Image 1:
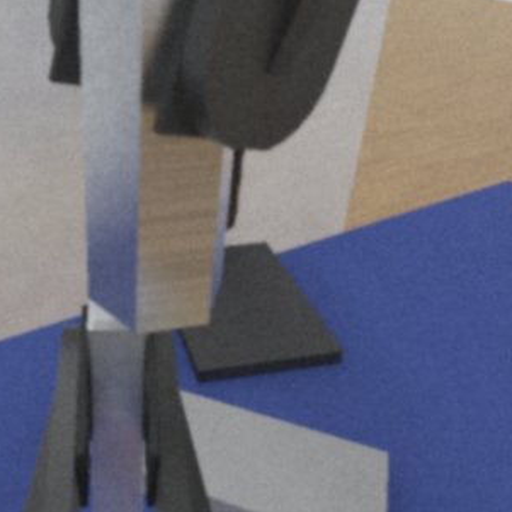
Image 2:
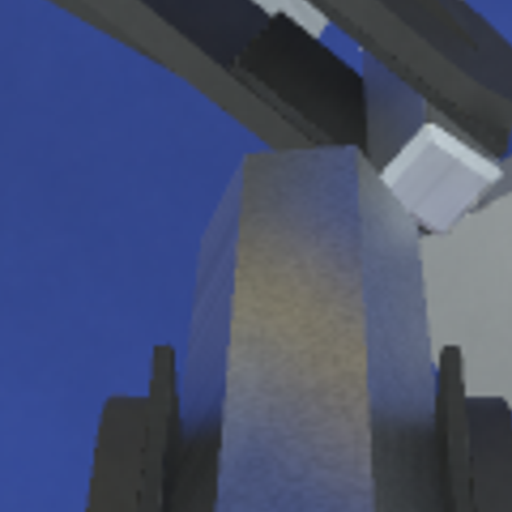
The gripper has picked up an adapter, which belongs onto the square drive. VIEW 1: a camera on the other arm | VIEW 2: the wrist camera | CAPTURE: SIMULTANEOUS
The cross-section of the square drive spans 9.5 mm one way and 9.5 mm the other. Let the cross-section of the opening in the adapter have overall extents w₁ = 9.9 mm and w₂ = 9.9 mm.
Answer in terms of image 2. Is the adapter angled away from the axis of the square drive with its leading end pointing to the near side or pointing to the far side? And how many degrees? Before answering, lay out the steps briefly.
If it were straight, the adapter would be seen about 32° from end-on
It's seen about 32° from end-on
Its back end leans 32 - 32 = 0°
Answer: 0°
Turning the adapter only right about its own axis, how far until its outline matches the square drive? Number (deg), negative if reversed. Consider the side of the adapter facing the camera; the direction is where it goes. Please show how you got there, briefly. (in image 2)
Across its leading end, its midline runs from (222, 195) to (392, 263)
Matched to the square drive, that would run from (232, 180) to (382, 277)
So it's rolled about 12° left
Answer: 12
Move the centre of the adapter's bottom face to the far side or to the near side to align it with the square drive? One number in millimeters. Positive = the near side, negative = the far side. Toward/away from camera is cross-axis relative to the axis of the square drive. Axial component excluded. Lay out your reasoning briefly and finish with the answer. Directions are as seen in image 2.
Image 2: leading end at (308, 229), square drive at (436, 187)
Image 1: leading end at (155, 291), square drive at (117, 305)
Let g be the gap along the axis, d the offset away from image 2's camera, and s the offset to the right in image 2
s ≈ -12.1 mm
In image 2 it looks 2.2 mm out along the axis: 0.51 g + 0.86 d + 0.07 s = 2.2
In image 1 it looks 2.0 mm out along the axis: 0.78 g + 0.41 d + 0.47 s = 2.0
Solving: g = 11.6 mm, d = -3.3 mm
Answer: -3.3
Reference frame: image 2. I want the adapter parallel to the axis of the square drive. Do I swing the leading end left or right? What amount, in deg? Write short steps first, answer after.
Leading end at (308, 229)
30 mm back along its center line: (307, 454)
If it were straight, that would be at (307, 454)
The difference has a component of 0.0 px left
At about 13.98 px/mm, that's 0.0 / 13.98 = 0.0 mm
Its back end leans asin(0.0 / 30) = 0° that way
Answer: 0°
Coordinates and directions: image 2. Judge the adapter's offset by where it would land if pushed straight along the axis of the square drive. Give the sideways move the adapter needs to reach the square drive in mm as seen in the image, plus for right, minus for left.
+12.1 mm
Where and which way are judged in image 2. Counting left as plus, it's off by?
12.1 mm
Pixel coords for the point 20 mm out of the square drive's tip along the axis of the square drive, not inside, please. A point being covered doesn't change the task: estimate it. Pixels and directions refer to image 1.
(117, 199)
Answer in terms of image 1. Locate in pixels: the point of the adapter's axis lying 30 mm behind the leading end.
(163, 86)
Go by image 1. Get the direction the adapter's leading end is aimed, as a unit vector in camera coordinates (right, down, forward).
[0.00, 0.88, 0.47]
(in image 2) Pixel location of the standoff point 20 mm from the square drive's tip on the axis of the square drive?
(453, 307)
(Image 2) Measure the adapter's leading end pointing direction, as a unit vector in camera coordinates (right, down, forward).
[0.01, -0.43, 0.90]
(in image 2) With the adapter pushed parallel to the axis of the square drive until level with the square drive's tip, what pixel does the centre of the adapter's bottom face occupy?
(309, 164)
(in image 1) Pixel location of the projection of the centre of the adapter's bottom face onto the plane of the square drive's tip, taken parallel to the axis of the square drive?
(153, 354)
